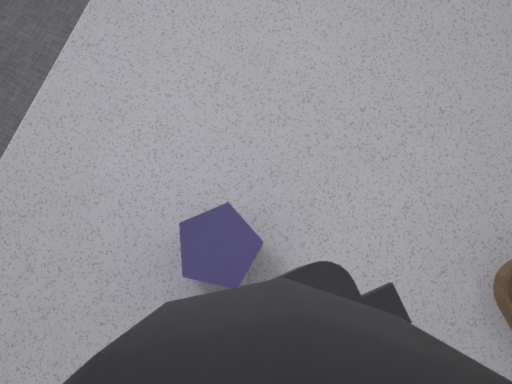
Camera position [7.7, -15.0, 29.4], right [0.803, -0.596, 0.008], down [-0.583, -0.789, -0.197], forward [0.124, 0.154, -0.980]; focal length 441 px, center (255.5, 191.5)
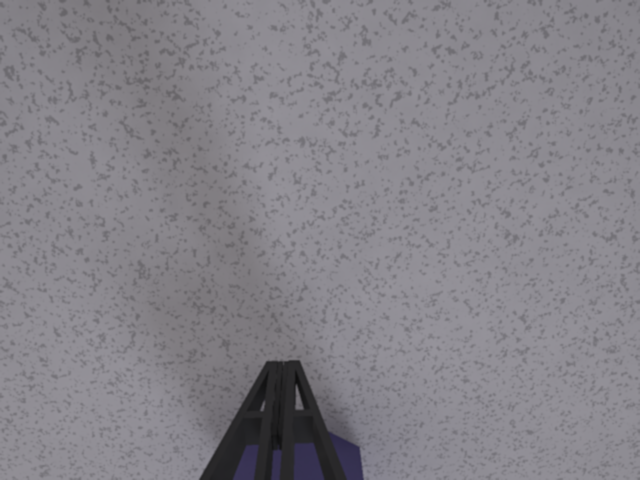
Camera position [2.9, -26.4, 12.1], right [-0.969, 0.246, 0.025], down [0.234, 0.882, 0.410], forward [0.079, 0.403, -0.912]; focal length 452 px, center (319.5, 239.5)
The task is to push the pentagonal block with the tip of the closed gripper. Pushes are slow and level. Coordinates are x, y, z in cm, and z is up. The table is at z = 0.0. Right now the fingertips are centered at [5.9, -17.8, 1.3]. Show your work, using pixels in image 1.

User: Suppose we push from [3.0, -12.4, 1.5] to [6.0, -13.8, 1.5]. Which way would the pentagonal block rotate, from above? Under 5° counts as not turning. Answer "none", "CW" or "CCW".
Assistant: Center of mass: [220, 248]
Path: [166, 292] to [218, 281]
Looking along the push, its line passes 2.0 cm right of the center of mass.
Pushing on the right turns it counterclockwise.
Answer: CCW
